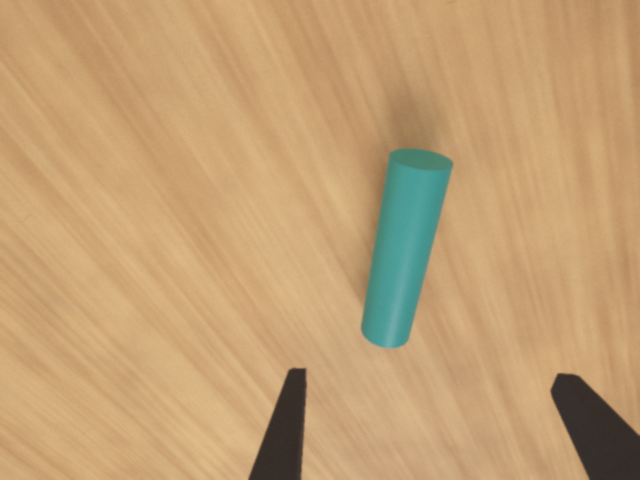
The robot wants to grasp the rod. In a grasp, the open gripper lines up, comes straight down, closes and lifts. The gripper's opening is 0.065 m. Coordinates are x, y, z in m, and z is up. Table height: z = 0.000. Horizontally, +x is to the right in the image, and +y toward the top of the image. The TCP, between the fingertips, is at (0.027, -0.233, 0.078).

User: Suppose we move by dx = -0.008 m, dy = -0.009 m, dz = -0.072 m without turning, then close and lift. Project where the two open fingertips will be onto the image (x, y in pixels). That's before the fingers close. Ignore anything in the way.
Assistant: (299, 256) and (450, 258)

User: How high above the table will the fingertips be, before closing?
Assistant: 0.006 m

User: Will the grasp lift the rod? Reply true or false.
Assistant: true
